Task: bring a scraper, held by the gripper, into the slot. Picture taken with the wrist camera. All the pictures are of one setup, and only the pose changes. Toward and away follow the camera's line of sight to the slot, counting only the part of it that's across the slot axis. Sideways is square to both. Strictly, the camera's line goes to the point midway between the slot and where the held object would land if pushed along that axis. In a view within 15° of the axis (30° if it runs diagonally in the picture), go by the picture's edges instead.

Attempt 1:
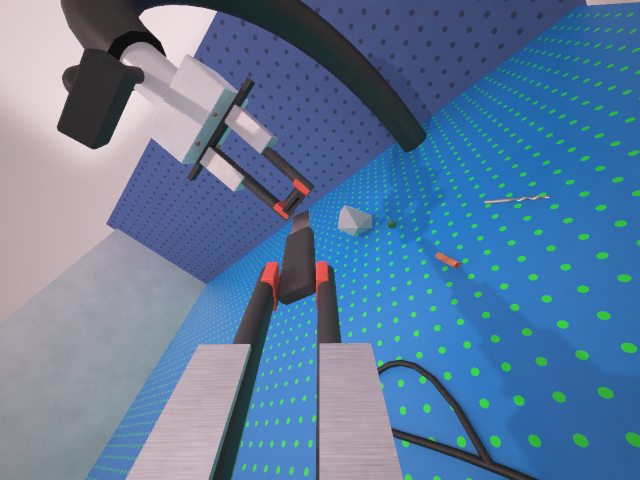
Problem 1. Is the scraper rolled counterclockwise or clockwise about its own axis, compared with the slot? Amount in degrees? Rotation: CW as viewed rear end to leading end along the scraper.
22° clockwise

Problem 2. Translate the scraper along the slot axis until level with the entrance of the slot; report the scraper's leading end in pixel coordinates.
[301, 212]

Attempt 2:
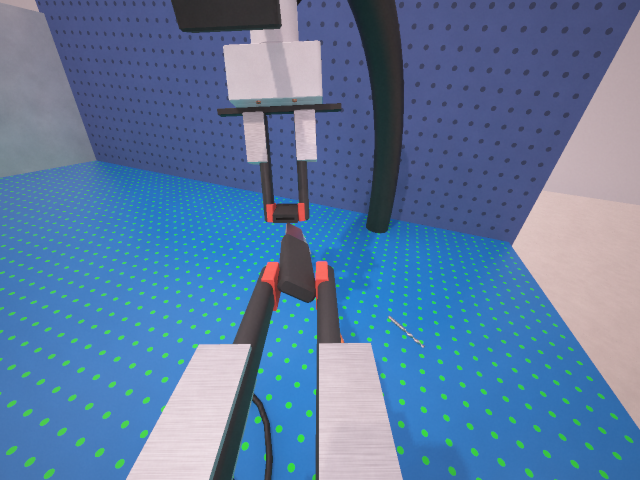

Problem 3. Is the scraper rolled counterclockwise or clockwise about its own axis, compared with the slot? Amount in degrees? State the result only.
32° clockwise

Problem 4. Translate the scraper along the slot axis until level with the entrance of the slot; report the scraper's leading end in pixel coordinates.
[294, 225]

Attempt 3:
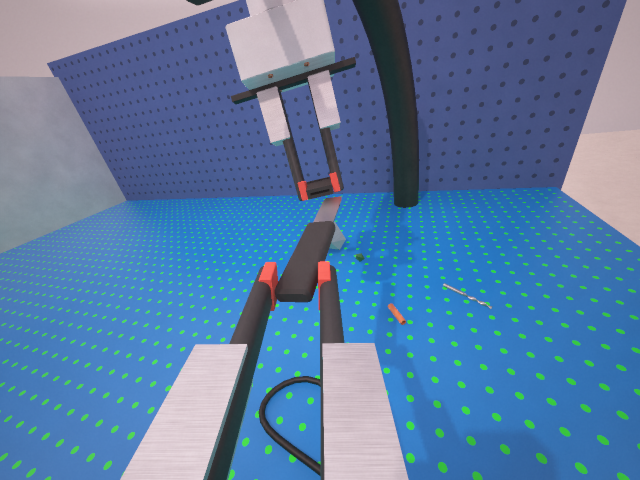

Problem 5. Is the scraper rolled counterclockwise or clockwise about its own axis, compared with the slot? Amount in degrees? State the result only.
1° clockwise

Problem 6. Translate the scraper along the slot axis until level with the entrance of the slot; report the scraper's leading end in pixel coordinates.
[333, 196]

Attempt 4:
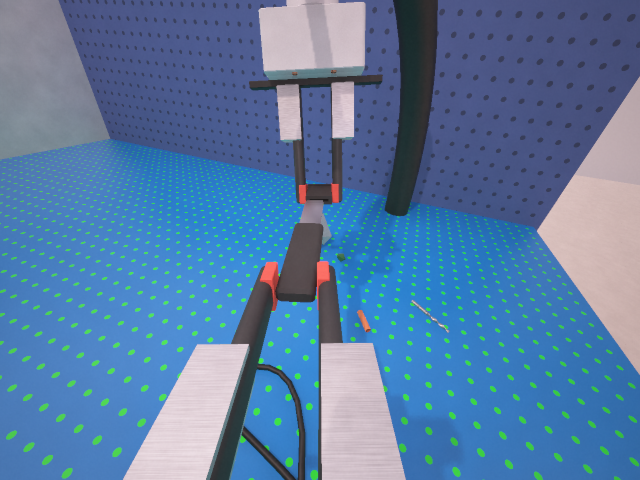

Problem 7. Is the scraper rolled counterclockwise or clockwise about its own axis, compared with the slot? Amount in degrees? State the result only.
0°

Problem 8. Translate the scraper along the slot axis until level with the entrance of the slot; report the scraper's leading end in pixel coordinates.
[314, 200]

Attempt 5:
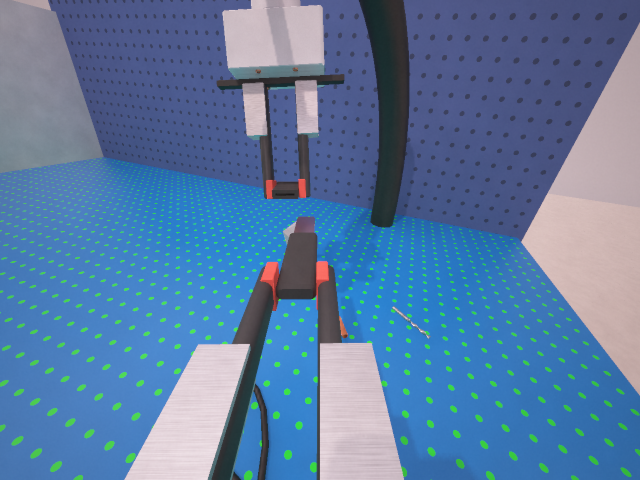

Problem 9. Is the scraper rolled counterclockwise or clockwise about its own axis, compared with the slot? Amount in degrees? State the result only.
0°

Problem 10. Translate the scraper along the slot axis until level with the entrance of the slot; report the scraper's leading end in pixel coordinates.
[306, 216]

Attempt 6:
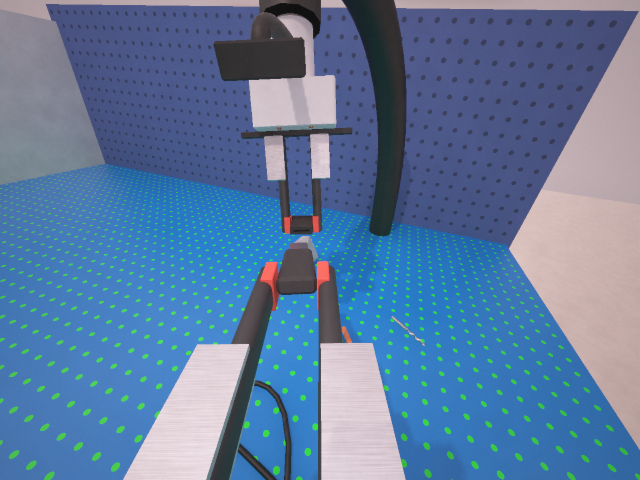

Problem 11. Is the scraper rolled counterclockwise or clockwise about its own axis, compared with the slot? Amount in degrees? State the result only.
0°

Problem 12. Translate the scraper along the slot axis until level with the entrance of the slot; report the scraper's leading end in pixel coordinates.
[300, 233]

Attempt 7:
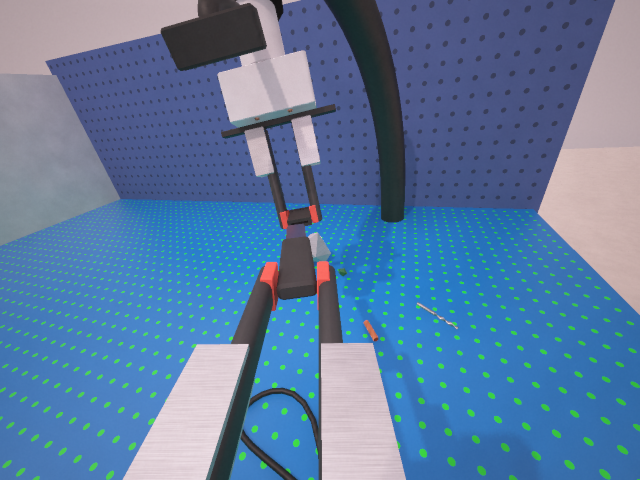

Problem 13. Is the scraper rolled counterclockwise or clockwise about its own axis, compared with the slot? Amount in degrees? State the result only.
5° clockwise

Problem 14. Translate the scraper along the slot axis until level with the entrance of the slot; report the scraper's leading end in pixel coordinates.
[296, 221]

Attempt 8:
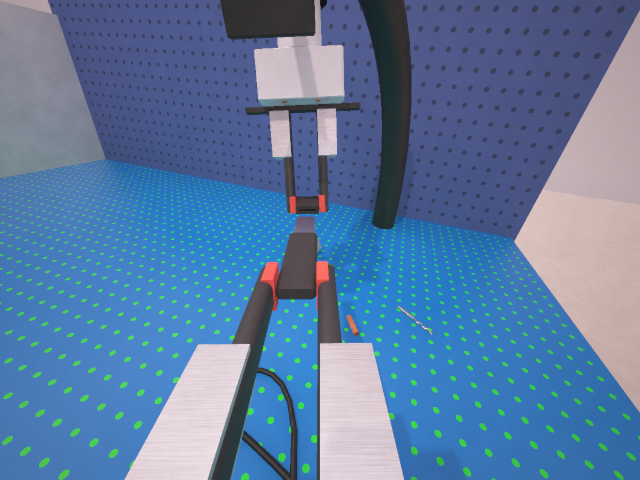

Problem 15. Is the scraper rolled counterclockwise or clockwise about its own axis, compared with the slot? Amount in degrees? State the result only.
0°

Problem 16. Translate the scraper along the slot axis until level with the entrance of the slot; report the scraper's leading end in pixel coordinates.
[307, 209]
